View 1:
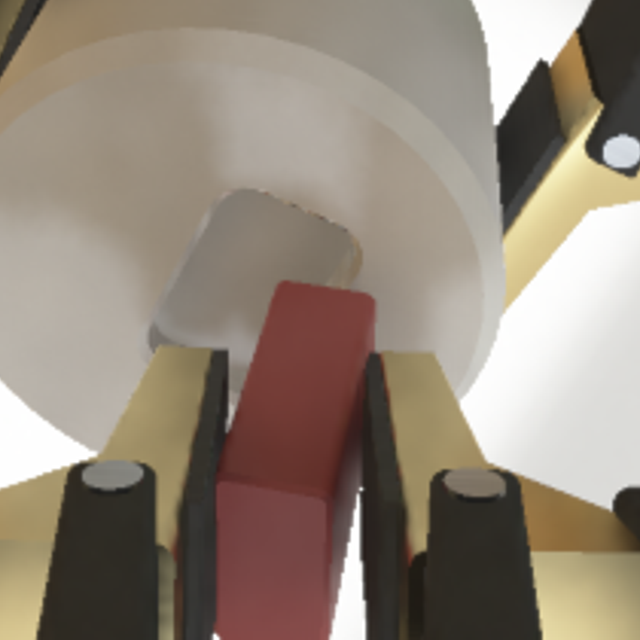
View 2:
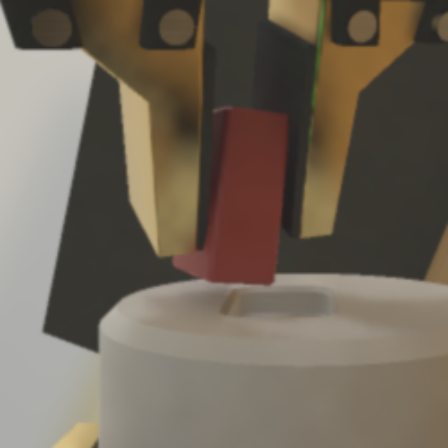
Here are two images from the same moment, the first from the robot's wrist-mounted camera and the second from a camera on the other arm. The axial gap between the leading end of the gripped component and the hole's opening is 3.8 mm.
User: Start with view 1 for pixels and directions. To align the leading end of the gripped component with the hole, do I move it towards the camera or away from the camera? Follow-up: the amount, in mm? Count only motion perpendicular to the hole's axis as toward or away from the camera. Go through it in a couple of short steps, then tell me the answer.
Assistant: View 1: leading end at (324,363), hole at (246,302)
View 2: leading end at (220,275), hole at (281,299)
Let g be the gap along the axis, d the offset away from view 1's camera, and s the offset to the right in view 1
s ≈ 9.3 mm
In view 1 it looks 4.6 mm out along the axis: 0.67 g + 0.74 d - 0.04 s = 4.6
In view 2 it looks 3.8 mm out along the axis: 0.99 g + 0.16 d - 0.05 s = 3.8
Solving: g = 3.8 mm, d = 3.3 mm
So: 3.3 mm towards
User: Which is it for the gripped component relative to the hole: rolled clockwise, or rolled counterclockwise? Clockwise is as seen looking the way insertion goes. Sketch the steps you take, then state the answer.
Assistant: Across its leading end, its midline runs from (280,356) to (368,371)
Matched to the hole, that would run from (284,343) to (363,384)
So it's rolled about 24° counterclockwise
So: Counterclockwise
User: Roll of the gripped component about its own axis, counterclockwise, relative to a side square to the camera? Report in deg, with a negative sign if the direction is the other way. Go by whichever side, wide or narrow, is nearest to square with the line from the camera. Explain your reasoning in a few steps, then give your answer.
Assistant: Across its leading end, its midline runs from (280,356) to (368,371)
Square to the camera, that would run from (280,351) to (367,376)
So it's rolled about 9° counterclockwise
So: 9
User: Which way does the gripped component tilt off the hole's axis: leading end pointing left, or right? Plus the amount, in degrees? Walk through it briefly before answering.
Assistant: Leading end at (324,363)
20 mm back along its center line: (284,518)
If it were straight, that would be at (306,521)
The difference has a component of 22.1 px left
At about 10.75 px/mm, that's 22.1 / 10.75 = 2.1 mm
Its tail end leans asin(2.1 / 20) = 6° that way, so its leading end points right
So: 6° right
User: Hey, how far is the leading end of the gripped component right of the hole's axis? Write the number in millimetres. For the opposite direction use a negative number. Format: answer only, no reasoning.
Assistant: 9.3
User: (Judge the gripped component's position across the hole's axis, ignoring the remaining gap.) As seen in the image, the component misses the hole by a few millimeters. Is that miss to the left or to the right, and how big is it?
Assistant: To the right, 9.3 mm
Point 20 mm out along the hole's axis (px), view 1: (218,447)
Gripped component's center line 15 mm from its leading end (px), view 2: (229,182)
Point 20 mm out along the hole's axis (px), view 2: (281,174)
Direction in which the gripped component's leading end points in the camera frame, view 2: [-0.09, 0.99, -0.09]
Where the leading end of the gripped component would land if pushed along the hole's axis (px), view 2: (220,299)
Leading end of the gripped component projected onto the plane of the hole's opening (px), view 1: (326,338)
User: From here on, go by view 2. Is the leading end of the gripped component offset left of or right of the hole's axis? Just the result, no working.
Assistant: Left
